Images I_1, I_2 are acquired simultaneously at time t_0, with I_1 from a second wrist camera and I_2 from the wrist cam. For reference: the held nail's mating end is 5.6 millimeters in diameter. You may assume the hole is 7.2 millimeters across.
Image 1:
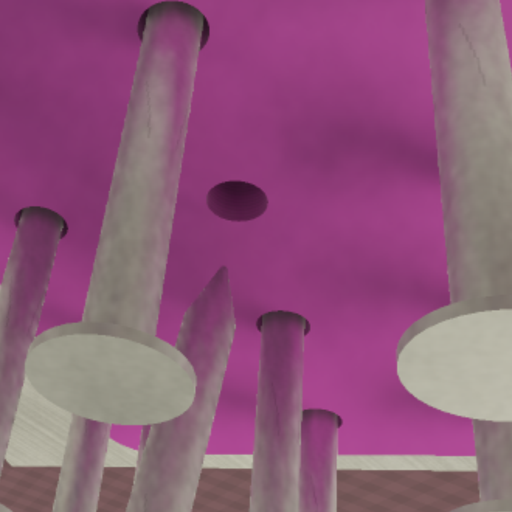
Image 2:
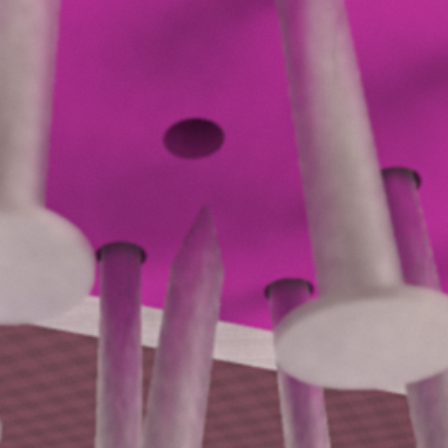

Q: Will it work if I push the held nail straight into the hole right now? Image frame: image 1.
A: No. Swing the held nail's tail end 6.4° to the right and 6.9° further from the camera, pivoting on its leading end. Move the held nail 0.7 mm to the right and 2.1 mm nearer to the camera. Then guide it straight in.
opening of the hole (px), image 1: [236, 201]
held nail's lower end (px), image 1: [224, 268]
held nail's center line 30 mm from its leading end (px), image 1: [163, 494]
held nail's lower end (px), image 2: [206, 206]
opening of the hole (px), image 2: [193, 139]
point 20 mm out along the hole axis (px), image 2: [201, 283]
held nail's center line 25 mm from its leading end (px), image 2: [175, 410]
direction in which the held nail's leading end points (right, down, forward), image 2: [0.22, -0.81, 0.55]
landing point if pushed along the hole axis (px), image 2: [203, 149]
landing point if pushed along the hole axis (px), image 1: [229, 212]
